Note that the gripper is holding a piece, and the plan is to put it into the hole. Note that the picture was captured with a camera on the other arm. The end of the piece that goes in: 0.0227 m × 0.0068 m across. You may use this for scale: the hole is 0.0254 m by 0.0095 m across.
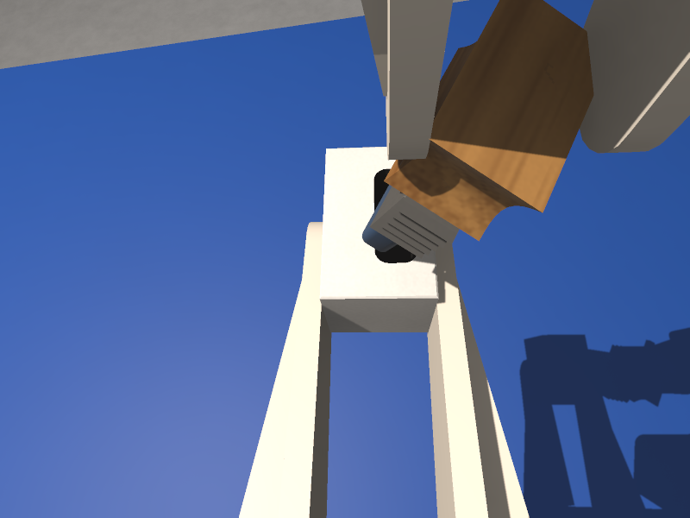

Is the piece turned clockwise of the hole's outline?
Yes.
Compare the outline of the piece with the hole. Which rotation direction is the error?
Clockwise
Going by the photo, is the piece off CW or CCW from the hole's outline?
It's off 26° CW.
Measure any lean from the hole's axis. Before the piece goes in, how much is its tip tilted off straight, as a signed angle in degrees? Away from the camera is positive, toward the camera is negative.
+13°
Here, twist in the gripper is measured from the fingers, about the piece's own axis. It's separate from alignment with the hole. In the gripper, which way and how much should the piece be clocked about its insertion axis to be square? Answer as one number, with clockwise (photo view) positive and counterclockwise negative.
-29°
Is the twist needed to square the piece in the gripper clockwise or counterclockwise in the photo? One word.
counterclockwise
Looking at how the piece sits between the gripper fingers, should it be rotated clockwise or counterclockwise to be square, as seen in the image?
Counterclockwise
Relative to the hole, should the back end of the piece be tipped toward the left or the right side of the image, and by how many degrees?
Toward the left side, 19 degrees
